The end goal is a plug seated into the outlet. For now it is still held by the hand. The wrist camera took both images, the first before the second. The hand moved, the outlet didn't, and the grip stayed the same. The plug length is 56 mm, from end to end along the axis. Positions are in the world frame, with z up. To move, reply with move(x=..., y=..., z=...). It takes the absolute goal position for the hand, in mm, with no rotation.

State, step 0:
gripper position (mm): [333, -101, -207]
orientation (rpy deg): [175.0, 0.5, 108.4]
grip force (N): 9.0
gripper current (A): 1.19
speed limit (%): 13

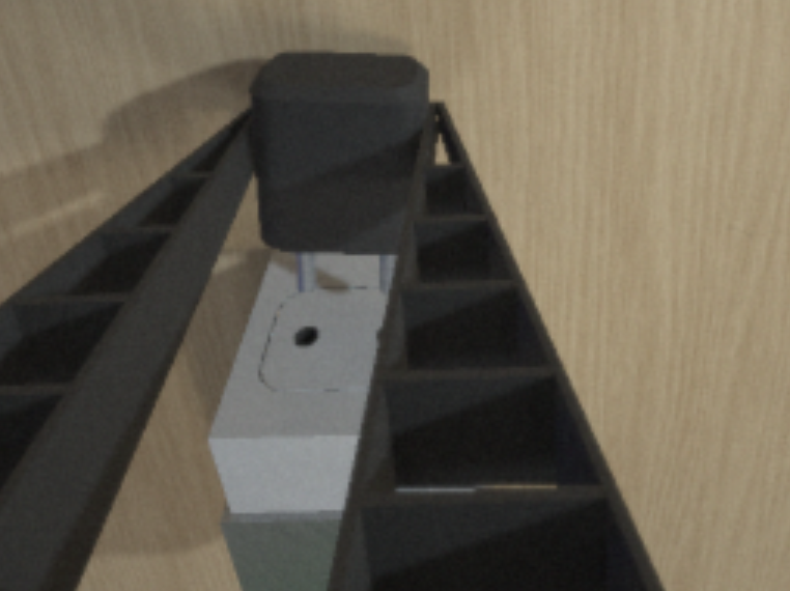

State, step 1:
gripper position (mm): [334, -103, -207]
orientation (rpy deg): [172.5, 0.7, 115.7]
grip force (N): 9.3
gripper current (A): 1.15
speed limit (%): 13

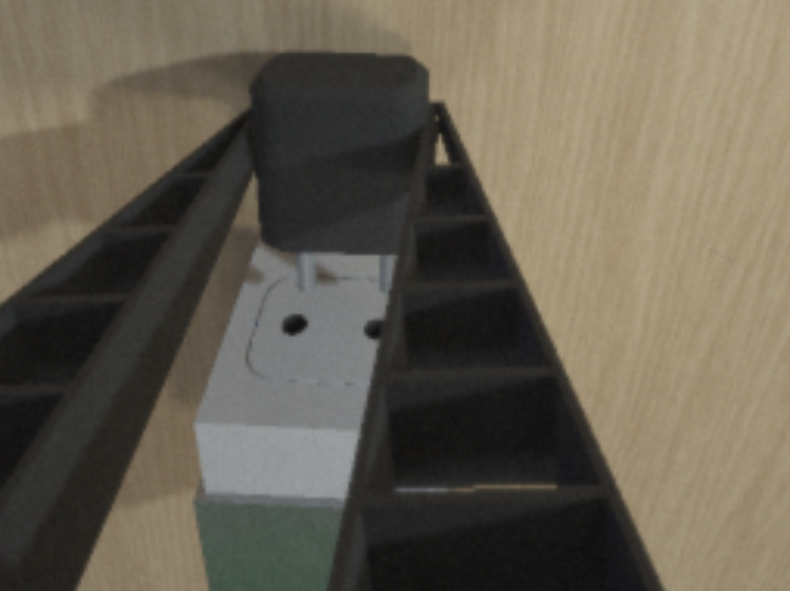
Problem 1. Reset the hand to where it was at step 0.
move(x=333, y=-101, z=-207)

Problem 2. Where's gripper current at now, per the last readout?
1.15 A
